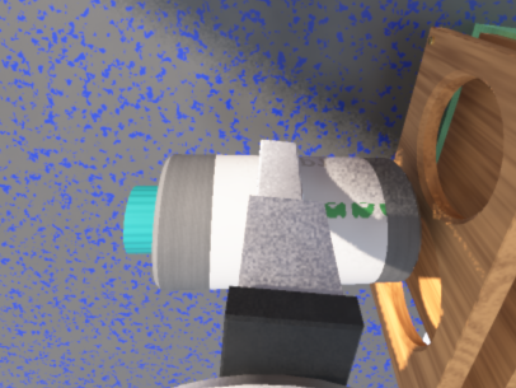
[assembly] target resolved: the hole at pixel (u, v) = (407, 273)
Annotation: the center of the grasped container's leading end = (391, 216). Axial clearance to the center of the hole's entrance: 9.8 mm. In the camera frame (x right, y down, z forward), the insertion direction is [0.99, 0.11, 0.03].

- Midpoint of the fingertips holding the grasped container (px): (270, 204)
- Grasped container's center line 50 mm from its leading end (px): (277, 217)
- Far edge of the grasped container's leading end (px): (370, 218)
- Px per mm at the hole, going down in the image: 2.5
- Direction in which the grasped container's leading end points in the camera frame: [0.99, 0.04, 0.14]
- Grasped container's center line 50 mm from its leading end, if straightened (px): (277, 204)
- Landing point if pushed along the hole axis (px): (413, 219)
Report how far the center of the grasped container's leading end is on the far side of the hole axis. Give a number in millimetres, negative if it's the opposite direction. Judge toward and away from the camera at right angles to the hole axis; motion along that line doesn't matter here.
-8.3
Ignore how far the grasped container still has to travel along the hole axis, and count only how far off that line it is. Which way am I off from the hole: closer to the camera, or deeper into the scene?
Closer to the camera.
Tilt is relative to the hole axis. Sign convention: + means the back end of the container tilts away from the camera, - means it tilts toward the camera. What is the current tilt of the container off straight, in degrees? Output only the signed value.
-5
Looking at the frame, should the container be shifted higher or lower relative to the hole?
Lower
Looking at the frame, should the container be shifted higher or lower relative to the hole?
Lower
